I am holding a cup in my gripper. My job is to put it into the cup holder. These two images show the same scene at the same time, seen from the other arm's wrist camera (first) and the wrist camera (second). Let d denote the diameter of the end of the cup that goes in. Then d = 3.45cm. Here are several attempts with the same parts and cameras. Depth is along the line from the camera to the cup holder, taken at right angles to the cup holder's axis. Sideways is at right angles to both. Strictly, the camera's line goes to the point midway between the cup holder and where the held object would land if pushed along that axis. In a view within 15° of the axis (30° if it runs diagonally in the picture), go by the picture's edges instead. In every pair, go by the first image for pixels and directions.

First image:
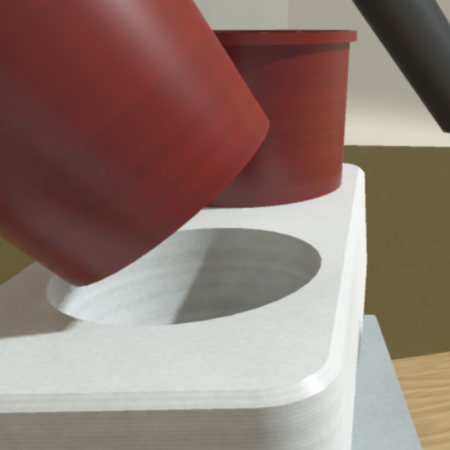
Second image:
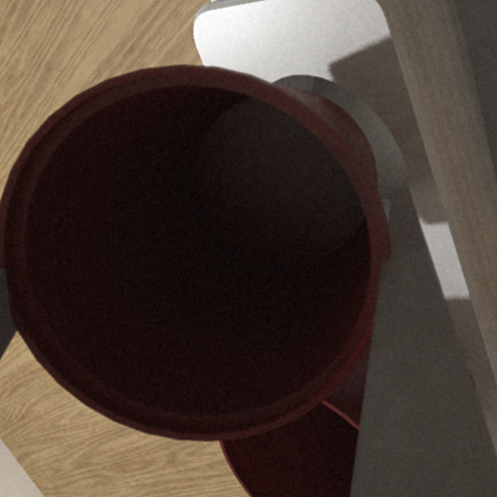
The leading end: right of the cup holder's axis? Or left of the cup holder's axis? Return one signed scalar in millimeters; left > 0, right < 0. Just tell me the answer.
1.5

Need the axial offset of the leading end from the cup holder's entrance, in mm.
11.9 mm

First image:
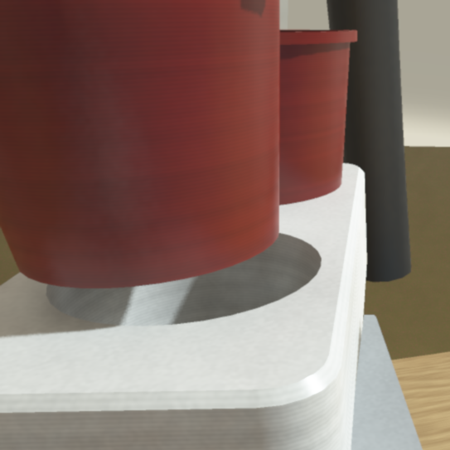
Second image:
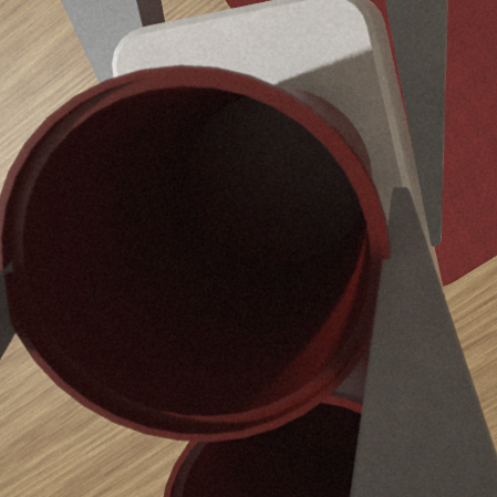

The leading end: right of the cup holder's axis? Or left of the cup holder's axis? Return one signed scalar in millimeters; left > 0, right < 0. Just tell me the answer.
4.2

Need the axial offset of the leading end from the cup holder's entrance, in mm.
5.4 mm

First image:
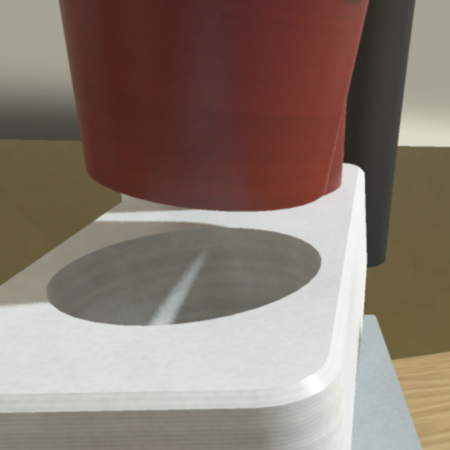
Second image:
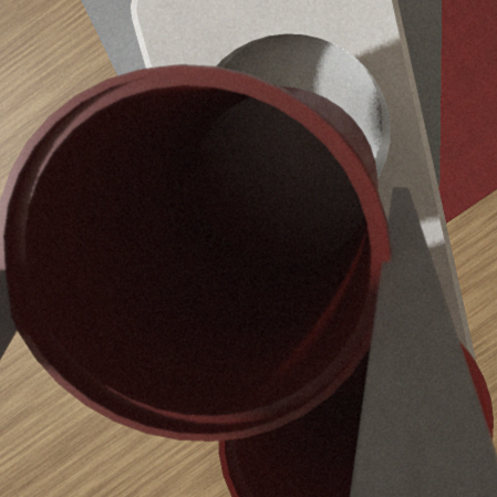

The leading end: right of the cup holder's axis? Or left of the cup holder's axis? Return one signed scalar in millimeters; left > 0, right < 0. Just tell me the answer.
-4.9

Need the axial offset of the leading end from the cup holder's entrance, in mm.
12.6 mm
